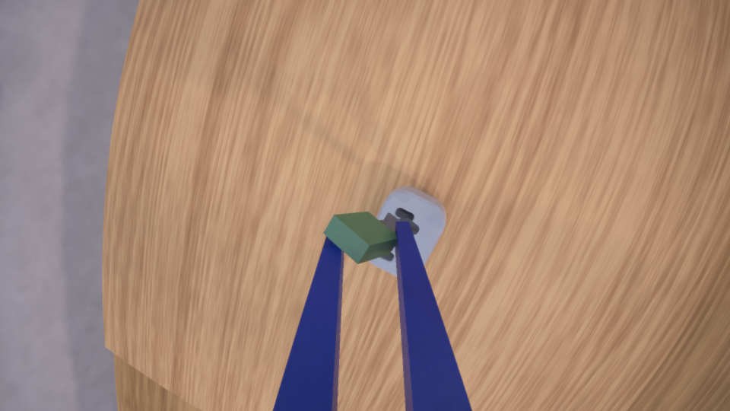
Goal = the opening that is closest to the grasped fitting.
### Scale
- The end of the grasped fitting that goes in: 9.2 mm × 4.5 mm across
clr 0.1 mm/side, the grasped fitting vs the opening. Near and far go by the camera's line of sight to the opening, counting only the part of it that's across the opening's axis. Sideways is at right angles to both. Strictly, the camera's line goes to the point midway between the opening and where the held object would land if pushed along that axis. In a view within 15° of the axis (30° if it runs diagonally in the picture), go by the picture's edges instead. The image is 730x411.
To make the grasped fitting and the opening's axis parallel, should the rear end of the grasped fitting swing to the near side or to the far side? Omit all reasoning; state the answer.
Far side
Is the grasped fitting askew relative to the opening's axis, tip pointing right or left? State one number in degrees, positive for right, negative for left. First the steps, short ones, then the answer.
Tip at (412, 225)
50 mm back along its center line: (354, 237)
If it were straight, that would be at (395, 267)
The difference has a component of 49.5 px left
At about 2.91 px/mm, that's 49.5 / 2.91 = 17.0 mm
Its rear end leans asin(17.0 / 50) = 20° that way, so its tip points right
Answer: 20
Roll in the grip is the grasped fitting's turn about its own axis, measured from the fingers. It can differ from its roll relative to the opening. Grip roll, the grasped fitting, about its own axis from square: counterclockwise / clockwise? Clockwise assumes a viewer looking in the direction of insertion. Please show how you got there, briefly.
Across its tip, its midline runs from (406, 221) to (418, 230)
Square in the fingers, that would run from (405, 225) to (419, 226)
So it's rolled about 34° clockwise
Answer: Clockwise
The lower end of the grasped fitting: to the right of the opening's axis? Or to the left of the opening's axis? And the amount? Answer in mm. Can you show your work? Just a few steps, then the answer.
Tip at (412, 225), opening at (404, 215)
Gap along the axis ≈ 10.8 mm
Pushed straight in, it lands at (415, 219)
Its miss has a component of 11.5 px right
Scale that way ≈ 2.07 px/mm
Offset = 11.5 / 2.07 = 5.6 mm
Answer: 5.6 mm right
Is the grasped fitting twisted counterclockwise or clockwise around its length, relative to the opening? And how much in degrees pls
6° clockwise
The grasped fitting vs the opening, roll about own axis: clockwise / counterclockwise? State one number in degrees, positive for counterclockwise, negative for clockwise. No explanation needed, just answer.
-6
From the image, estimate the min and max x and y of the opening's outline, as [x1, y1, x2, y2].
[395, 208, 413, 222]
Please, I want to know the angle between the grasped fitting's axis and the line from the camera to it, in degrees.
24
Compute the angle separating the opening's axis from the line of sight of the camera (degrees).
17
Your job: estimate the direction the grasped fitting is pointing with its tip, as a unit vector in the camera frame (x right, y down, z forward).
[0.50, -0.04, 0.86]
